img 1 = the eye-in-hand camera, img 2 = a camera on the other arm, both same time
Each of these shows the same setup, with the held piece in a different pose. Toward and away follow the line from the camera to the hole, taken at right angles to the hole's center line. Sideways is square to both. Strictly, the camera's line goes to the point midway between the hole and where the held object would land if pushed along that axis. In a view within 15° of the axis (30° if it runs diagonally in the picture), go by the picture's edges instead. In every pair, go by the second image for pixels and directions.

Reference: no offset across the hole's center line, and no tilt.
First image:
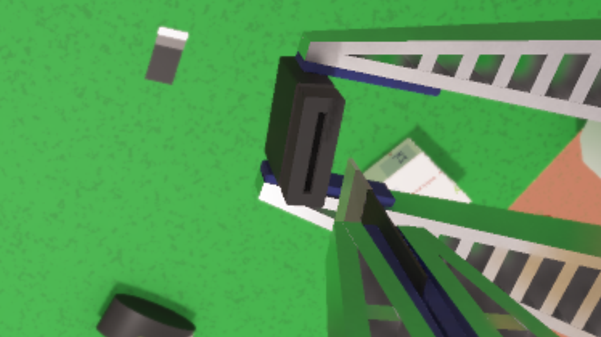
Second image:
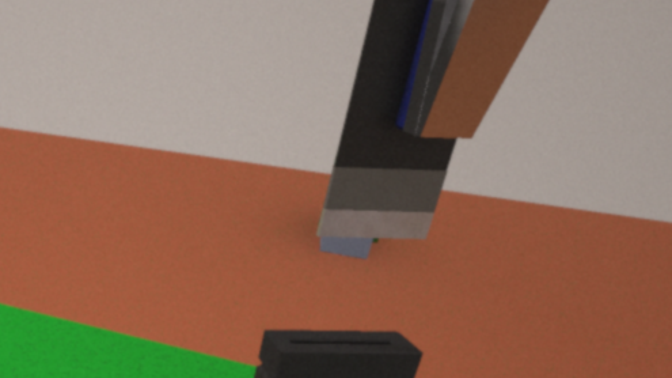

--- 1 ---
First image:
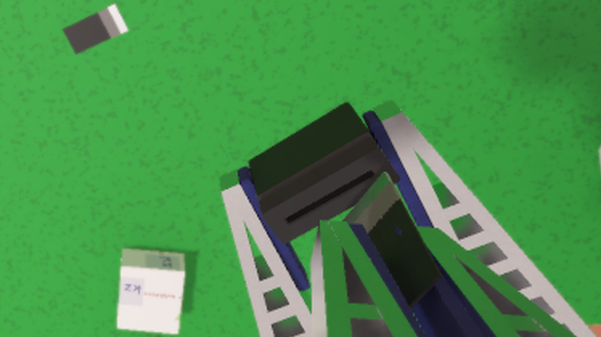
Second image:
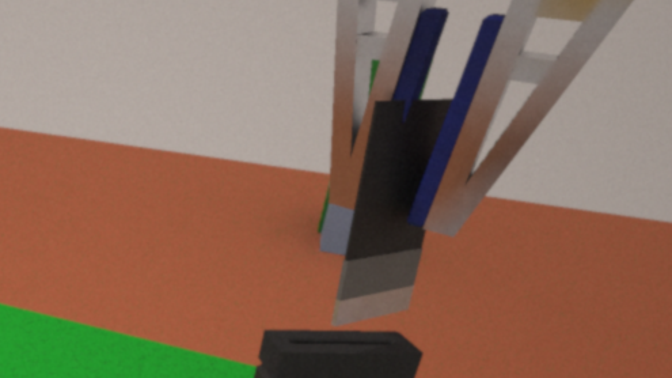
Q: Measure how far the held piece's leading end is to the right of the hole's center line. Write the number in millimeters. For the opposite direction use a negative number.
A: 2.9
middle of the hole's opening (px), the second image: x=341, y=341
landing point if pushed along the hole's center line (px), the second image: x=362, y=345
